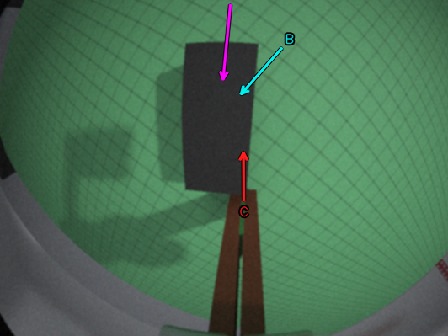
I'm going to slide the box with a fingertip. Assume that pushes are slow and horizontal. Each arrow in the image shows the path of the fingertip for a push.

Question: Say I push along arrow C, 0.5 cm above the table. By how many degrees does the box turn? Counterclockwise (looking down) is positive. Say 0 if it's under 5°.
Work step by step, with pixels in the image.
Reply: The push goes from (243, 200) to (243, 152).
In the image, it goes mostly up.
The center of mass is at (221, 117). Projected to the push's height, it's at (224, 114).
The push's line passes right of the center of mass.
Pushing up, right of the center of mass, turns it counterclockwise.
Answer: 7
